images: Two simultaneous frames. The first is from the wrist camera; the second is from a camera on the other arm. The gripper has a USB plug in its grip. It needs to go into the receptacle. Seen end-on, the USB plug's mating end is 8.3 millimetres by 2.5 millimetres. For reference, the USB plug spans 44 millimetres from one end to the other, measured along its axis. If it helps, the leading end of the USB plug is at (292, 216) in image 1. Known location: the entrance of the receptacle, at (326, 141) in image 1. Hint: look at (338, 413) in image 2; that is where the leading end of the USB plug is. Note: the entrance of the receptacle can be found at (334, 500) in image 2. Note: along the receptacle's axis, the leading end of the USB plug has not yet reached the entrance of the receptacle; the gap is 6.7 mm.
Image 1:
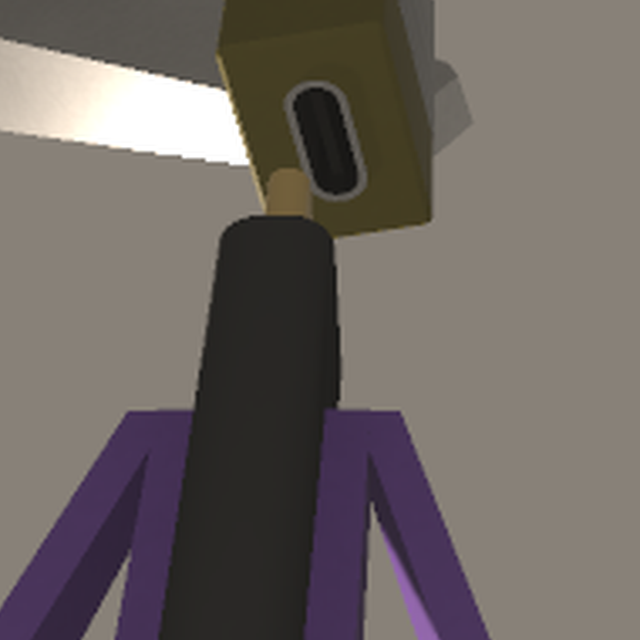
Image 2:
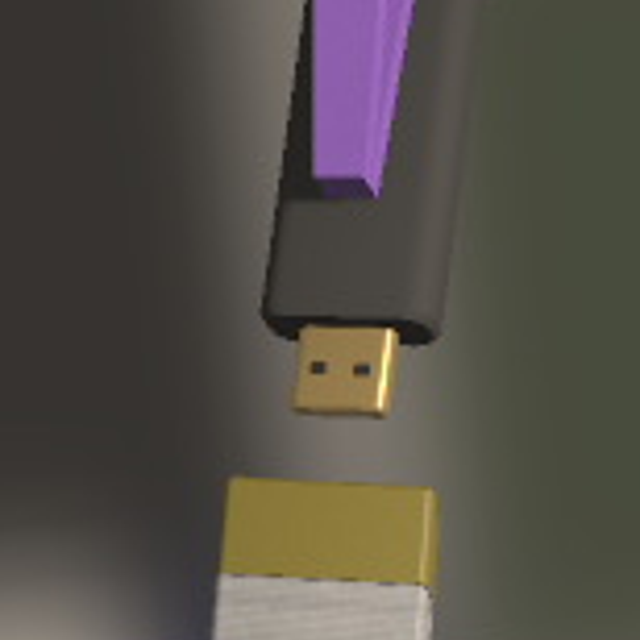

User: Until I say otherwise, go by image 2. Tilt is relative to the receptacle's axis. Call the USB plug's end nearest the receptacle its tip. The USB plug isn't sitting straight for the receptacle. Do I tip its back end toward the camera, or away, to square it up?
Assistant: Away
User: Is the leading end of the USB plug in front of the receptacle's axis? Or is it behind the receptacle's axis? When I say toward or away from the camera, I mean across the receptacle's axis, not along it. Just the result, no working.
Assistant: In front
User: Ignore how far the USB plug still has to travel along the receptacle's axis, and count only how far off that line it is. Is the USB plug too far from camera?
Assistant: No
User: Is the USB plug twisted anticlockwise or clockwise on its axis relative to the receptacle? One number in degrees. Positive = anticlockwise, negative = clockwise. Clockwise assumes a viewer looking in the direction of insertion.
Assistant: -10
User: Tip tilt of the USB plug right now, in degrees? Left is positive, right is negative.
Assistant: +3°
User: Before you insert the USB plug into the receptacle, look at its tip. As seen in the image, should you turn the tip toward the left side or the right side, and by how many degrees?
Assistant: The right side, 3 degrees
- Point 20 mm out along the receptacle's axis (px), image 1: (307, 372)
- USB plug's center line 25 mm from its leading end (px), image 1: (252, 565)
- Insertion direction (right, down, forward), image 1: [-0.02, -0.49, 0.87]
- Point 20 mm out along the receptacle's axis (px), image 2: (353, 268)
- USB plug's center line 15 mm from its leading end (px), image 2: (362, 238)
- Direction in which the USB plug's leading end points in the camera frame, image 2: [-0.13, 0.97, -0.19]
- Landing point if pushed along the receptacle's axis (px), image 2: (331, 493)
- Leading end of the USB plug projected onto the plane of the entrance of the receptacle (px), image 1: (299, 145)
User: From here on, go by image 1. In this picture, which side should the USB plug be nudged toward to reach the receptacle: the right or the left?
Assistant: It should be nudged toward the right.
